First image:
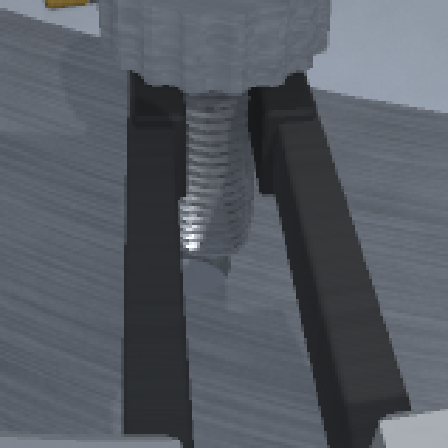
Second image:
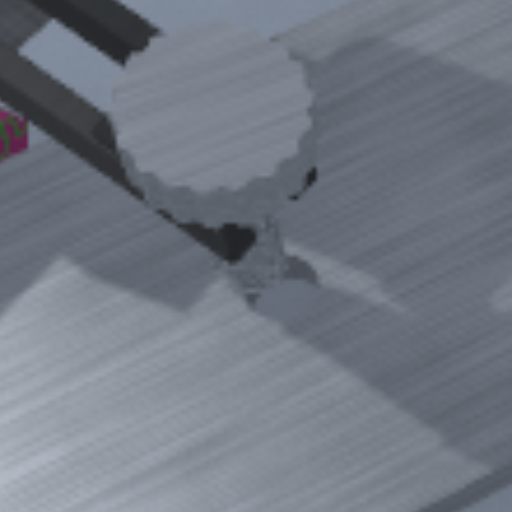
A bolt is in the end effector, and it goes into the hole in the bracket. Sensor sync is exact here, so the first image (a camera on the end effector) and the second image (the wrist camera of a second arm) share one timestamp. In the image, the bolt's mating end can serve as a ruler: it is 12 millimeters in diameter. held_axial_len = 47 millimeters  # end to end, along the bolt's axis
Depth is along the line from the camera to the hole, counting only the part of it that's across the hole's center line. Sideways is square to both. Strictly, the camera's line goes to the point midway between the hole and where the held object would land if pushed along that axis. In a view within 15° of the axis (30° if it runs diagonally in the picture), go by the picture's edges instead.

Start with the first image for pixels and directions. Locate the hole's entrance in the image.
[189, 263]

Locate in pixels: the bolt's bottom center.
[210, 232]

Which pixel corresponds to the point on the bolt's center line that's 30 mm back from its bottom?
[213, 73]

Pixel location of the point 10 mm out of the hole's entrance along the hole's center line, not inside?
[190, 226]

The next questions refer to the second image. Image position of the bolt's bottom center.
[250, 263]

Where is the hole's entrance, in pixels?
[281, 287]

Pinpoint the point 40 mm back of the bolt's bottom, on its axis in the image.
[218, 132]

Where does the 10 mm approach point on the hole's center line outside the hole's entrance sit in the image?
[269, 255]

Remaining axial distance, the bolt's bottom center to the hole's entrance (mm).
10 mm

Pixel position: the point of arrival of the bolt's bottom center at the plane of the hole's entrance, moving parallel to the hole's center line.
[262, 295]

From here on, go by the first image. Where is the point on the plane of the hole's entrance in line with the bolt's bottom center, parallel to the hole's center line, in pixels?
[209, 270]

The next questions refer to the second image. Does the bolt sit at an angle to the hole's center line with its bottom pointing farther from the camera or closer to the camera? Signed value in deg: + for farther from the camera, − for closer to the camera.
+5.2

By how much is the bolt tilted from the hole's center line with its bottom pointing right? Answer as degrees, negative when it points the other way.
-3.5

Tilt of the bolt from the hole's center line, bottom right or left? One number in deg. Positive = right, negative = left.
-3.5

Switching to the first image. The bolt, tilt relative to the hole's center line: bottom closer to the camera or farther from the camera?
closer

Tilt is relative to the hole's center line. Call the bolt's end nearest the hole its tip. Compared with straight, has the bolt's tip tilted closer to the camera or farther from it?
Closer to the camera.
